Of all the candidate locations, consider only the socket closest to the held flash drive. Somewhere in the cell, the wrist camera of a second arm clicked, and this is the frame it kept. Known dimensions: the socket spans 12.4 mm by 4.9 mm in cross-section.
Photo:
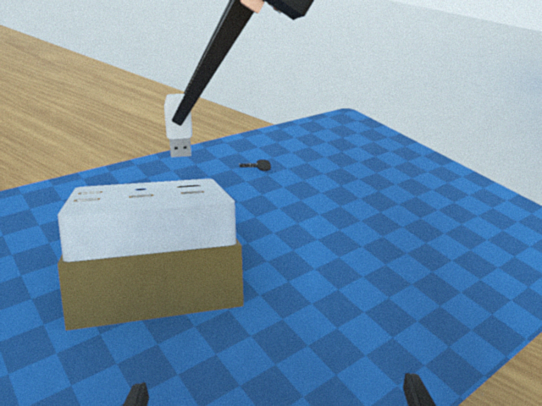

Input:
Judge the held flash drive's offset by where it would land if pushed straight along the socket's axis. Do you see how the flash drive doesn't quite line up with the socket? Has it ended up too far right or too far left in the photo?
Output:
It's ended up too far left.

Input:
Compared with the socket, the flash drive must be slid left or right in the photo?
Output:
Right

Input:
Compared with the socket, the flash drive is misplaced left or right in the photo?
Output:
Left

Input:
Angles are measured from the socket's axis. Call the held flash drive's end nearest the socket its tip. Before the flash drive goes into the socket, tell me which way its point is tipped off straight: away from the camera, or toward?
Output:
Away

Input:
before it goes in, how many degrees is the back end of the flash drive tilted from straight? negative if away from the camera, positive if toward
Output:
+14°

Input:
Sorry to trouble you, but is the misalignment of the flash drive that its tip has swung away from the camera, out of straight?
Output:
Yes
